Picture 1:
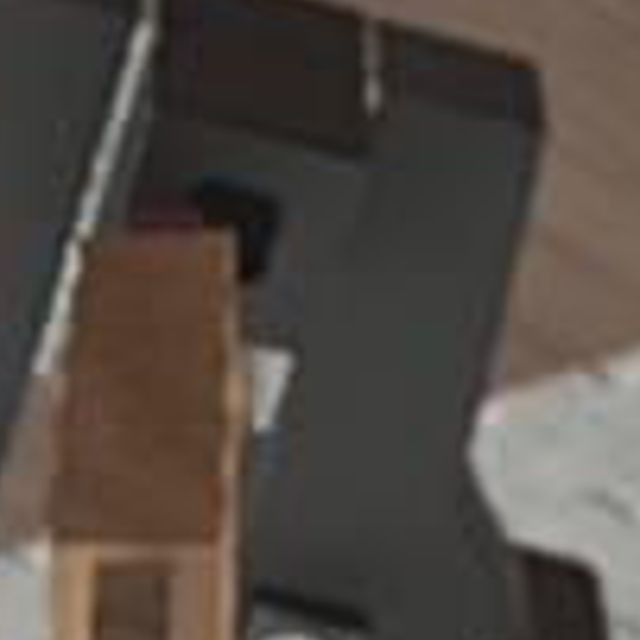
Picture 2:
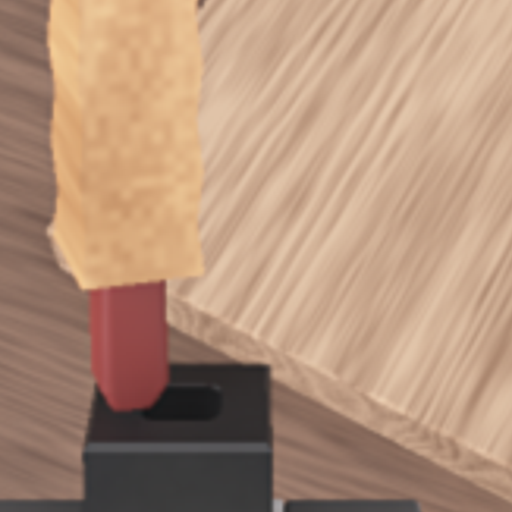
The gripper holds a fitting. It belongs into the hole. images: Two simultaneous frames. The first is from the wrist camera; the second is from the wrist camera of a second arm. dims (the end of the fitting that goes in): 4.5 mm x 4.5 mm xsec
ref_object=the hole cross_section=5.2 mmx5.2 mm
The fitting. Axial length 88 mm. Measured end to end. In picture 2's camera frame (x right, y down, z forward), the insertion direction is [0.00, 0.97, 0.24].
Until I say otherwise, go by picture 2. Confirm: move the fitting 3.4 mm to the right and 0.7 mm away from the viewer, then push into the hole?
Not yet. Roll the fitting 17° clockwise, as seen from its back end. Then make that move, and guide it straight in.
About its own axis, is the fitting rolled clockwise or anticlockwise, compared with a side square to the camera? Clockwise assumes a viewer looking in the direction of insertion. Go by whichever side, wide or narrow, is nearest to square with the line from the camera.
anticlockwise
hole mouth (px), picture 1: (228, 232)
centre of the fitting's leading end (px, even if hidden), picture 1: (161, 235)
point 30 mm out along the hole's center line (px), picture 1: (222, 502)
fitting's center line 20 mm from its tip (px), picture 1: (150, 406)
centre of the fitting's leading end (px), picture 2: (129, 399)
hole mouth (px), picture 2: (181, 401)
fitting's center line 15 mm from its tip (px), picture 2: (125, 187)
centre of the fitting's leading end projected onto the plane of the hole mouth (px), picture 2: (129, 407)
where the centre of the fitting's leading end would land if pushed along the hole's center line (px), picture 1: (161, 230)
